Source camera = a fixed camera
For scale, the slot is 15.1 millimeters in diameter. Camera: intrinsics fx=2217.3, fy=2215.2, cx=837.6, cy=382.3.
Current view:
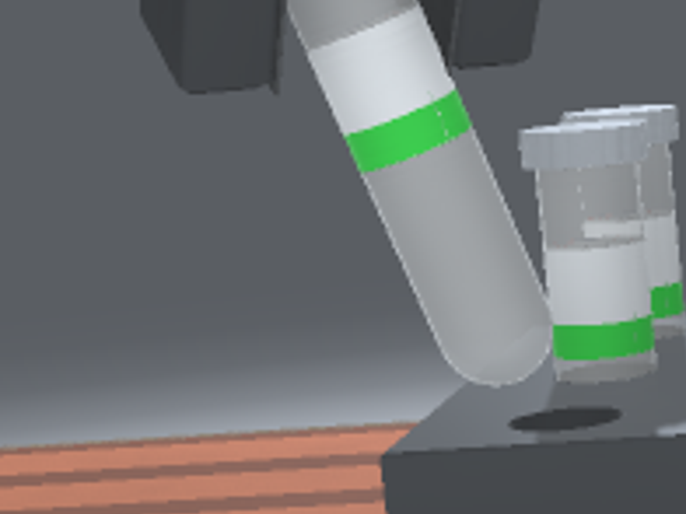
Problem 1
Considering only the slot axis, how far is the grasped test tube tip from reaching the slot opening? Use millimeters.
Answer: 7.3 mm
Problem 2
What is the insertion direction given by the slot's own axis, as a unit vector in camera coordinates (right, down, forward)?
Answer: [0.08, 0.98, 0.18]
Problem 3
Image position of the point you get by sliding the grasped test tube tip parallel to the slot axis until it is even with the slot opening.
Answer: x=524, y=436
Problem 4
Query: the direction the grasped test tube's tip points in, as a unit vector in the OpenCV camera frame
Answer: [0.35, 0.89, 0.28]
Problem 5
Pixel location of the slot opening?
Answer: x=565, y=419
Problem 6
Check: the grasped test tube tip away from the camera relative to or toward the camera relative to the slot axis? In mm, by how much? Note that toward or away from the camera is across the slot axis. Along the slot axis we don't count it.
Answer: Can't tell exactly from this view: somewhere between 14.0 mm toward and 3.0 mm toward. I'd look again from closer, or from another side.
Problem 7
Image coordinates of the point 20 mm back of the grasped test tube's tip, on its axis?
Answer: x=453, y=232
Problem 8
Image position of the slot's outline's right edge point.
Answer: x=623, y=413
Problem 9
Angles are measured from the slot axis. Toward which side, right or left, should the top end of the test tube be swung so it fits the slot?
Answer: right
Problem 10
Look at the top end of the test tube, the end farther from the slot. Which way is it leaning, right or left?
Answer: Left
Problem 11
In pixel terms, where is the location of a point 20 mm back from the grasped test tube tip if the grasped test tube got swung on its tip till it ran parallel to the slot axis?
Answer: x=501, y=219
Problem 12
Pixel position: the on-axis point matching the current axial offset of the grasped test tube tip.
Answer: x=560, y=363
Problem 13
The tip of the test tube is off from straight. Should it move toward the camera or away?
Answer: toward
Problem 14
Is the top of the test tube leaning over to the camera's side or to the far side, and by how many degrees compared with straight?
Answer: To the camera's side, 4 degrees.
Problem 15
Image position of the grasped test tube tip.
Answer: x=518, y=378
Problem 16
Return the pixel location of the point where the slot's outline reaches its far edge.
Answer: x=564, y=408
